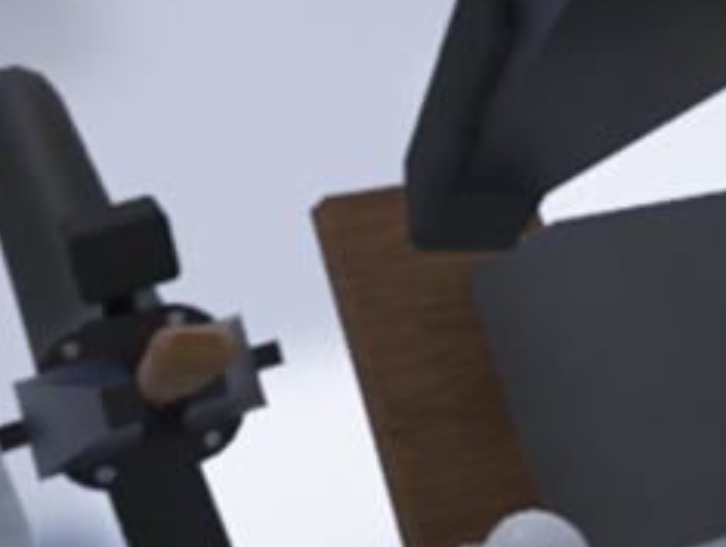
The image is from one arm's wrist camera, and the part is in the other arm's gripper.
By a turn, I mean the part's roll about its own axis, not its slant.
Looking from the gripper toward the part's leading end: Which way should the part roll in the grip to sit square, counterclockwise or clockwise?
Clockwise
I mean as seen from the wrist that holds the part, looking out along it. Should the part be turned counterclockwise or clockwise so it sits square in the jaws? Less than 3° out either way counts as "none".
Clockwise
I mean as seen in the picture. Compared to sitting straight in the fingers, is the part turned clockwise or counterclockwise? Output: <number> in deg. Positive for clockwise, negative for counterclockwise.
15.9
